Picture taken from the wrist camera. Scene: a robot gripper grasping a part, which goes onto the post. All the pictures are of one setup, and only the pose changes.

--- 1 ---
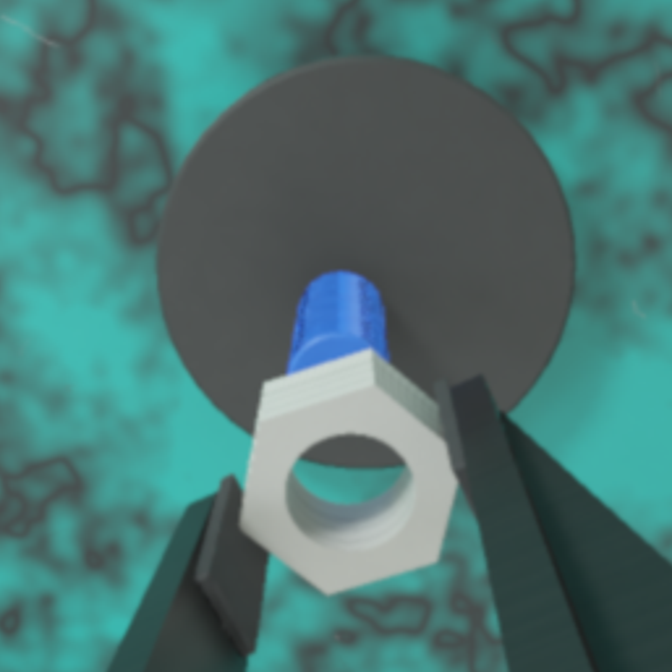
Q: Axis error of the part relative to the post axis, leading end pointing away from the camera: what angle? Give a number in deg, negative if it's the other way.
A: -2

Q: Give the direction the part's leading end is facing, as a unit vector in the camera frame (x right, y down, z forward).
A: [-0.02, -0.38, 0.93]

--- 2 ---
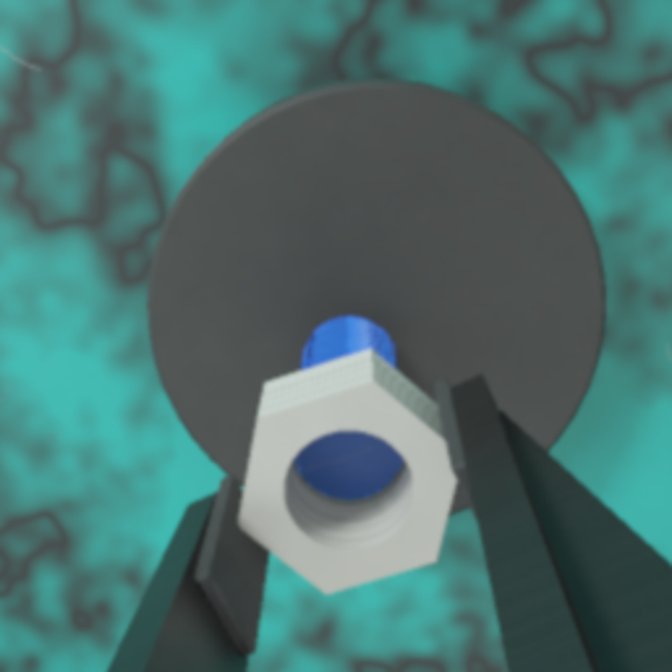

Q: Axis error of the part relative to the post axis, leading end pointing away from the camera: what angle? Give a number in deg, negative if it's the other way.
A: 0

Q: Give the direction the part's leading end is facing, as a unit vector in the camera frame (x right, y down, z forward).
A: [0.00, -0.35, 0.94]

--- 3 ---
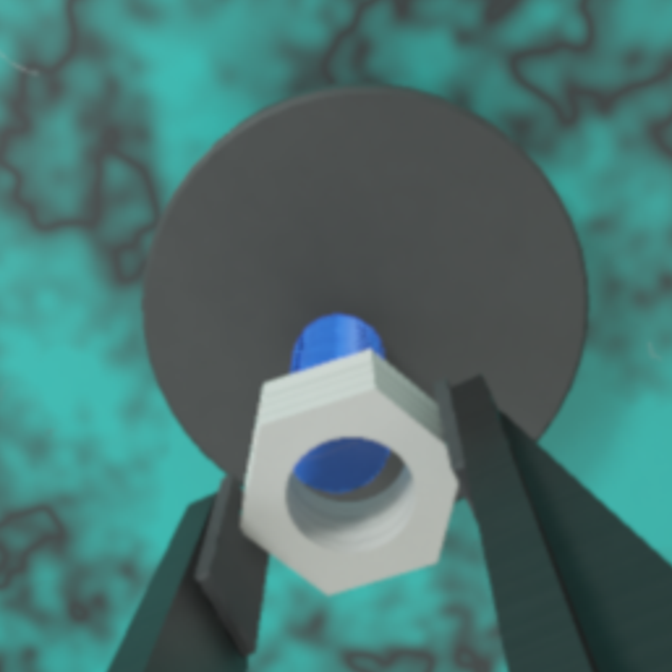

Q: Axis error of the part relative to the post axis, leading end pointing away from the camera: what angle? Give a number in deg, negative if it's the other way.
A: -4

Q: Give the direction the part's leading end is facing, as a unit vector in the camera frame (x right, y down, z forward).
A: [-0.02, -0.41, 0.91]
